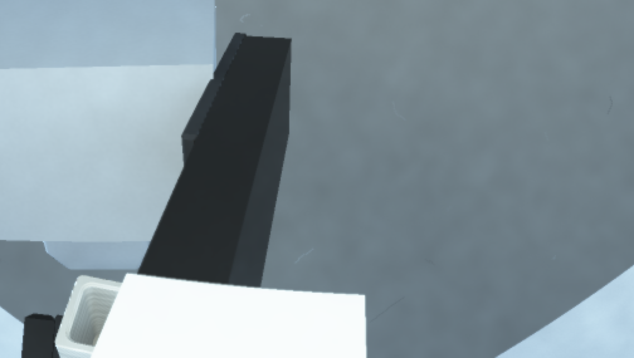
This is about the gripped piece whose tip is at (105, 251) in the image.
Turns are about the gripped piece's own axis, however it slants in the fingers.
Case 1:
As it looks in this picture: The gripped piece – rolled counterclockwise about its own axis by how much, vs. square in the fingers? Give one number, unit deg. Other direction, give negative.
12
